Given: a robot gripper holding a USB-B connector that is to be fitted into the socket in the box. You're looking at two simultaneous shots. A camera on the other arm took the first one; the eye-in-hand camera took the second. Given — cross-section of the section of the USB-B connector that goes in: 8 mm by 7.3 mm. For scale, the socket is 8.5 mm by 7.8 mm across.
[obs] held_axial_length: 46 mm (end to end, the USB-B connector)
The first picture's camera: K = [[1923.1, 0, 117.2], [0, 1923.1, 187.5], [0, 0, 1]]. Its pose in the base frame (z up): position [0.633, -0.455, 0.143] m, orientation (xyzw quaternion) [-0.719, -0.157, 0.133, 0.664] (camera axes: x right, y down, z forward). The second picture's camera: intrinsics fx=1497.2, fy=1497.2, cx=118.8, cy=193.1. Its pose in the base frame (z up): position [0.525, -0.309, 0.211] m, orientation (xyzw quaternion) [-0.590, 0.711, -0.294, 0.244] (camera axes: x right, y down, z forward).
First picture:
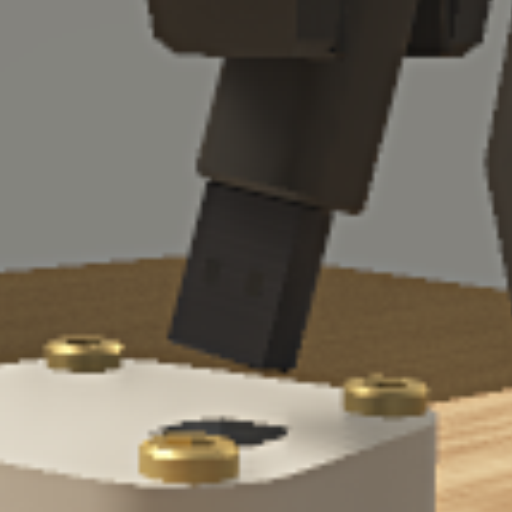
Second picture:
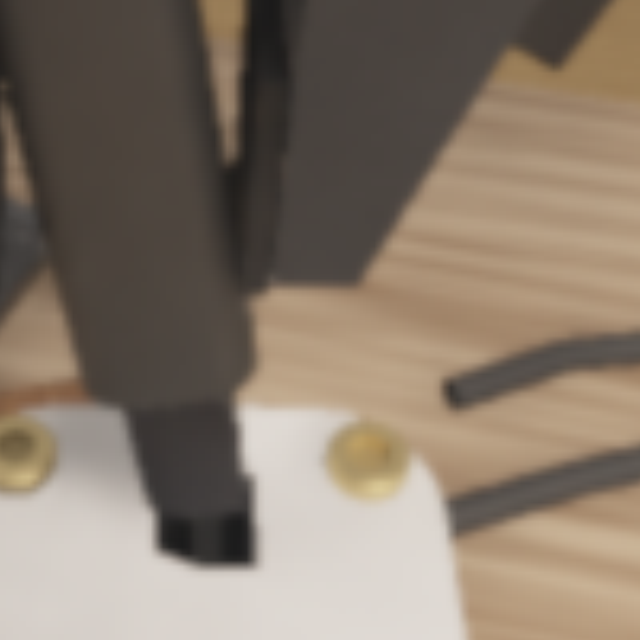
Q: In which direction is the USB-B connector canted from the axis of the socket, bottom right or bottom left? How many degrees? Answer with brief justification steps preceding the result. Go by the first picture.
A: Bottom at [238, 358]
20 mm back along its center line: [306, 88]
If it were straight, that would be at [244, 80]
The difference has a component of 62.3 px right
At about 14.03 px/mm, that's 62.3 / 14.03 = 4.4 mm
Its upper end leans asin(4.4 / 20) = 13° that way, so its bottom points left
So: left, 13 degrees
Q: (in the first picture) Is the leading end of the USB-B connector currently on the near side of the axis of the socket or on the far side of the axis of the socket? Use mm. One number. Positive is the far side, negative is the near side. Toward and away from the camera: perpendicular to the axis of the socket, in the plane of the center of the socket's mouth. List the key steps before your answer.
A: The first picture: bottom at [238, 358], socket at [227, 431]
The second picture: bottom at [196, 477], socket at [205, 519]
Let g be the gap along the axis, d the offset away from the first picture's camera, and s the offset to the right in the first picture
s ≈ 0.7 mm
In the first picture it looks 5.2 mm out along the axis: 0.98 g + 0.21 d = 5.2
In the second picture it looks -0.9 mm across the axis (right is positive): -0.8 d - 0.6 s = -0.9
Solving: g = 5.2 mm, d = 0.6 mm
So: +0.6
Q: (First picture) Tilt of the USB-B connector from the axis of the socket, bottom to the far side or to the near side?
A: near side
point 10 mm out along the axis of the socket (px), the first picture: [230, 293]
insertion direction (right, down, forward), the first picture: [-0.02, 1.00, 0.08]
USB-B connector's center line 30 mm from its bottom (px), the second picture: [124, 142]
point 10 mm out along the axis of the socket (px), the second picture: [211, 441]
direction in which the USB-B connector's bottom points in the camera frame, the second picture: [0.18, 0.80, 0.58]
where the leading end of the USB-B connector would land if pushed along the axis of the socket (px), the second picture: [193, 516]
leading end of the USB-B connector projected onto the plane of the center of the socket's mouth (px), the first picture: [236, 429]
